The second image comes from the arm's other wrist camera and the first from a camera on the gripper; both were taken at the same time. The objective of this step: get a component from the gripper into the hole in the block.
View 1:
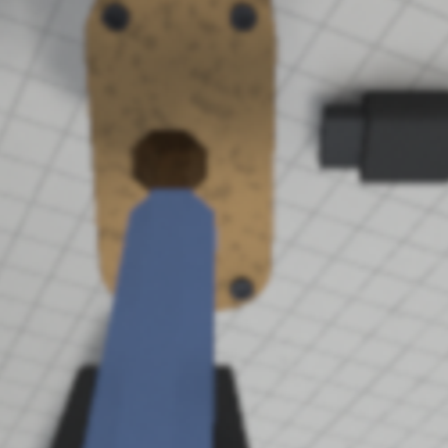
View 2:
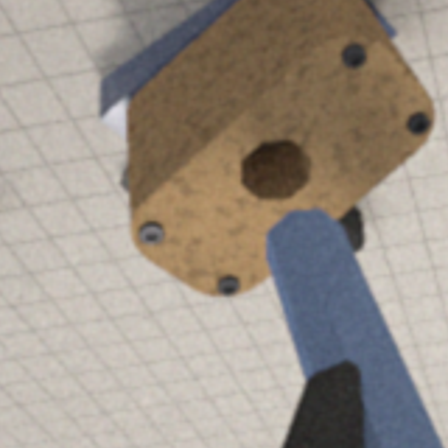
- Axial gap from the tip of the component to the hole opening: 21.2 mm
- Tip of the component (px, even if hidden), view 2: (303, 239)
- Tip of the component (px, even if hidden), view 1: (173, 226)

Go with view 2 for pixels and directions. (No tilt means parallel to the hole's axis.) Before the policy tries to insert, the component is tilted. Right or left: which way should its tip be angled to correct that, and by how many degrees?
Right, 2 degrees
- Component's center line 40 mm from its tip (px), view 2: (367, 403)

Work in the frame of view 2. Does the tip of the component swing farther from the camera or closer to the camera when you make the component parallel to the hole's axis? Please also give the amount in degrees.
Closer, 1°

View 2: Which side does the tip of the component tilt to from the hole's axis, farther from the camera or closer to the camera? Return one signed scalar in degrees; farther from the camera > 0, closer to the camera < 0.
+1
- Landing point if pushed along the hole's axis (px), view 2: (282, 176)
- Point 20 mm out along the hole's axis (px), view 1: (162, 222)
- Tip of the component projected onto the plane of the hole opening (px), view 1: (179, 163)
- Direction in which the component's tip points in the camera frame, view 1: [-0.02, -0.39, 0.92]
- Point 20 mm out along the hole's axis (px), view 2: (295, 230)
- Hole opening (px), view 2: (276, 171)
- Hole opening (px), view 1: (169, 163)

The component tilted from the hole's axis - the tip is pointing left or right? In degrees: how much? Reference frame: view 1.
0°
